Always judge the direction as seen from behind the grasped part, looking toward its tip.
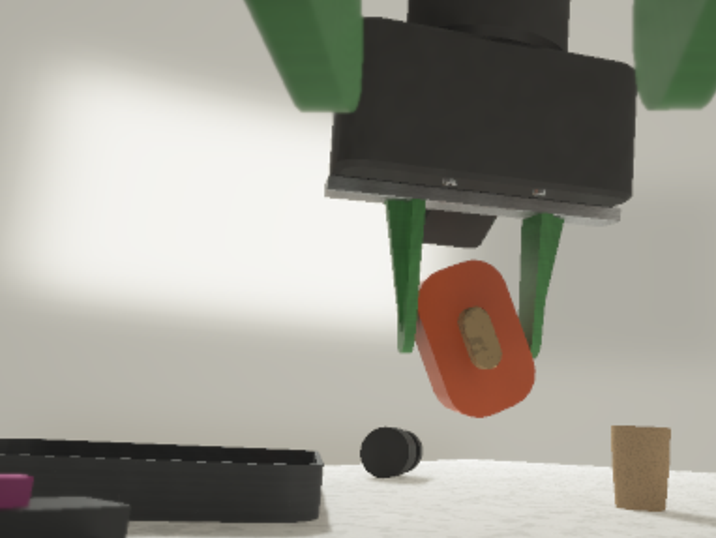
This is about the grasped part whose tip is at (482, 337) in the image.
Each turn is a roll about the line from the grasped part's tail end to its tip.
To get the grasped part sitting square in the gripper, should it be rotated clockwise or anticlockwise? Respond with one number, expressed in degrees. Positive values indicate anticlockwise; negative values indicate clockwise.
23.4
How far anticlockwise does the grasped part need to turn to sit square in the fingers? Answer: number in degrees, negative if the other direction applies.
23.4
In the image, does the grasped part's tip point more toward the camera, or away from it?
toward
